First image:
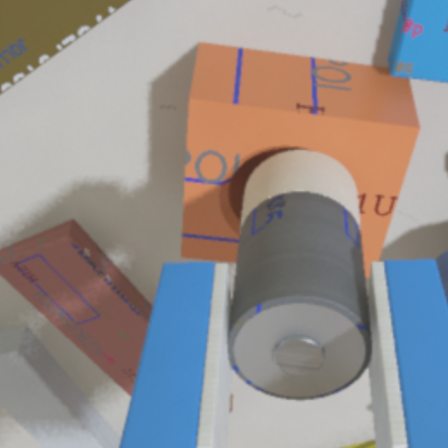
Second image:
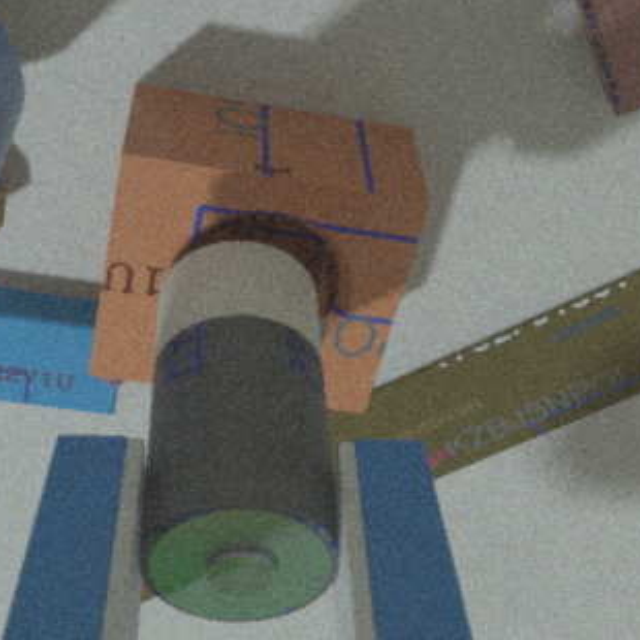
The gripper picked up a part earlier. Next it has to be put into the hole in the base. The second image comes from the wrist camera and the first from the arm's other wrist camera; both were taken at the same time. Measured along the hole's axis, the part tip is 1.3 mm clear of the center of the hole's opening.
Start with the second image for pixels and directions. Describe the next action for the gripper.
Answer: Tilt the part's tail end 5.6° to the near side, pivoting on its tip. Move the part 4 mm right and 2 mm to the near side. Then guide it straight in.
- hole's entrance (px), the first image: (285, 201)
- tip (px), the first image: (300, 199)
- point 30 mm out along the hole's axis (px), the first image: (284, 293)
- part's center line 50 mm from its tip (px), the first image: (299, 352)
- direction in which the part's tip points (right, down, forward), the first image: [0.01, -0.64, 0.77]
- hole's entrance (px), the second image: (260, 288)
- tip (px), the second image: (238, 300)
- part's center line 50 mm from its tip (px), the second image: (239, 567)
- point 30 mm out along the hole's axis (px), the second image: (261, 415)
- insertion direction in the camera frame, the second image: [-0.01, -0.50, 0.87]
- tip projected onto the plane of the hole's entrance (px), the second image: (238, 295)
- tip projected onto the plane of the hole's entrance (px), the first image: (300, 195)
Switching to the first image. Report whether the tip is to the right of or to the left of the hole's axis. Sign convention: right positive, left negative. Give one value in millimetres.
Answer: 4
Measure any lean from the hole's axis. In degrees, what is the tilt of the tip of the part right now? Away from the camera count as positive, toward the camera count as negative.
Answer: +5.5°
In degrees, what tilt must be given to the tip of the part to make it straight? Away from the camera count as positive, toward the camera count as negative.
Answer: -5.5°
